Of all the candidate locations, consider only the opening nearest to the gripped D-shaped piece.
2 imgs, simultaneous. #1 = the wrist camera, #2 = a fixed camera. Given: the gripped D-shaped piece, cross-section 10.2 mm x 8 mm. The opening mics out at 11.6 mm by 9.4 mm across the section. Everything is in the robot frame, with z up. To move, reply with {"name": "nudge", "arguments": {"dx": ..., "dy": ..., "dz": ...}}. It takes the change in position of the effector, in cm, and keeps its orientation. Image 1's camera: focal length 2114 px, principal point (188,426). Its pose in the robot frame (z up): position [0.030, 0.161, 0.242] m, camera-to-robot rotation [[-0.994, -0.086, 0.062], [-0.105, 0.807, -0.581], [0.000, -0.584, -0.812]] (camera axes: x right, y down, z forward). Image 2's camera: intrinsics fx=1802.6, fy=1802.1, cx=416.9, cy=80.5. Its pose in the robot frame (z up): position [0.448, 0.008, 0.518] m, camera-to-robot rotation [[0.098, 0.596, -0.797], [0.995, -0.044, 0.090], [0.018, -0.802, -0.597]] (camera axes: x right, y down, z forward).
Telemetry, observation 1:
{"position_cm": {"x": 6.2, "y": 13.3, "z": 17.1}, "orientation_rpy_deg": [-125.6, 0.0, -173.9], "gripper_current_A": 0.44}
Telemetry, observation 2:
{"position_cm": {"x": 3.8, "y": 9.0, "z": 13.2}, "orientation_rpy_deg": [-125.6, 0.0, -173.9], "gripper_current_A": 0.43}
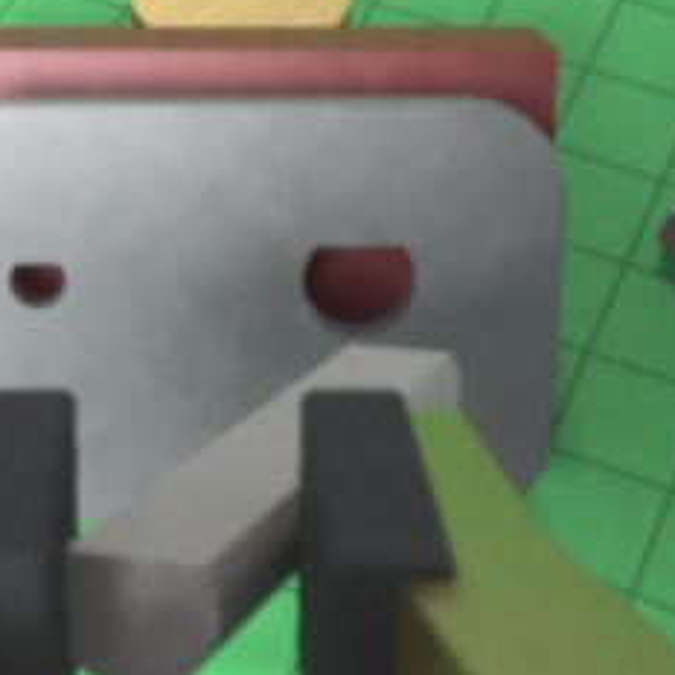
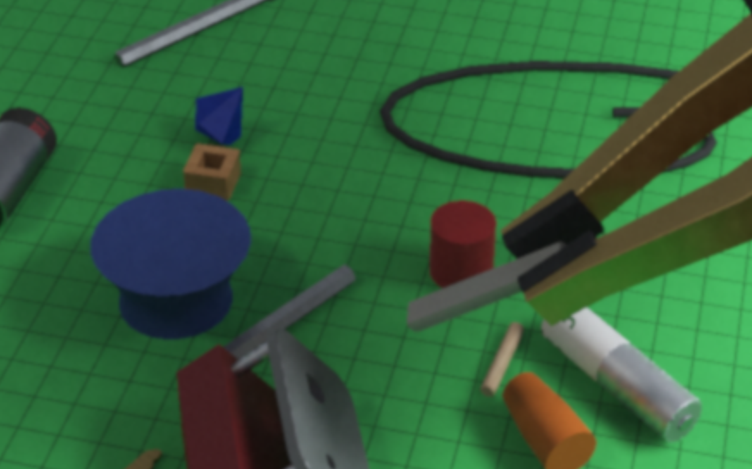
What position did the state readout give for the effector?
{"x": 3.8, "y": 9.0, "z": 13.2}
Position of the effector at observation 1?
{"x": 6.2, "y": 13.3, "z": 17.1}
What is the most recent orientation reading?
[-125.6, 0.0, -173.9]
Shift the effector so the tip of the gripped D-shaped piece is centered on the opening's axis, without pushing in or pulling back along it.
{"name": "nudge", "arguments": {"dx": 0.0, "dy": 0.2, "dz": -0.2}}
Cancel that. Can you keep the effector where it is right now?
{"name": "nudge", "arguments": {"dx": 0.0, "dy": 0.0, "dz": 0.0}}
